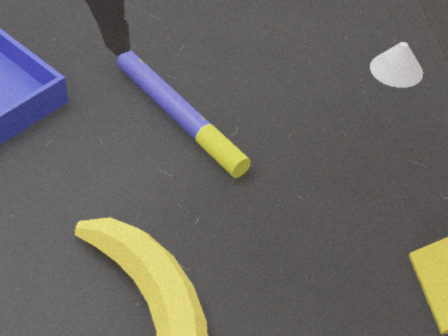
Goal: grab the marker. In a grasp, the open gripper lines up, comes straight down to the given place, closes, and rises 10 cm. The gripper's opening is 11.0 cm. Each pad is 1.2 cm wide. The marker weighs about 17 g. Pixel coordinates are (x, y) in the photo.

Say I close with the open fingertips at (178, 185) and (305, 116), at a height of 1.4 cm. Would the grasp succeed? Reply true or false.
false
